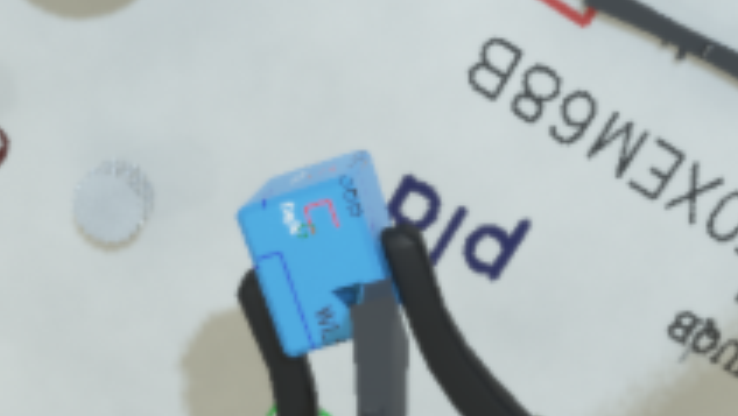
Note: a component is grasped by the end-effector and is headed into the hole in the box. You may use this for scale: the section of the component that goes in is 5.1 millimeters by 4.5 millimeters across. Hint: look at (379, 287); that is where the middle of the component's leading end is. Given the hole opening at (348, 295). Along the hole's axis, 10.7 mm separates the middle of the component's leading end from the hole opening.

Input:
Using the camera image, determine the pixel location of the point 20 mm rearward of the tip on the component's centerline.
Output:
(380, 352)
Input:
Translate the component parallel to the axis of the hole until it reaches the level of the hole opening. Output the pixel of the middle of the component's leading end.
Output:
(384, 272)
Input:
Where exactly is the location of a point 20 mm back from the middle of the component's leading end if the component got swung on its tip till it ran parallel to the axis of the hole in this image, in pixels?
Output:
(367, 320)
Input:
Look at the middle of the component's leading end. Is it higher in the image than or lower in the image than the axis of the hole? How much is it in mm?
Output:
4 mm higher
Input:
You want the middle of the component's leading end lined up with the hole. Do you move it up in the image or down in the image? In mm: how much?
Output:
4 mm down
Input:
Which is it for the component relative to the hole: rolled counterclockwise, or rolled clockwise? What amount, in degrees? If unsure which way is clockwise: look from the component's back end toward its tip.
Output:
Unclear from this view: probably between 17 degrees clockwise and 11 degrees counterclockwise. I'd look again from closer, or from another side.
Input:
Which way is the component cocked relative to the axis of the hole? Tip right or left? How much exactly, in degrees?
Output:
5 degrees left
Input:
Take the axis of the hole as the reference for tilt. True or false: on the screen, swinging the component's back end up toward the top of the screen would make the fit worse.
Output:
False
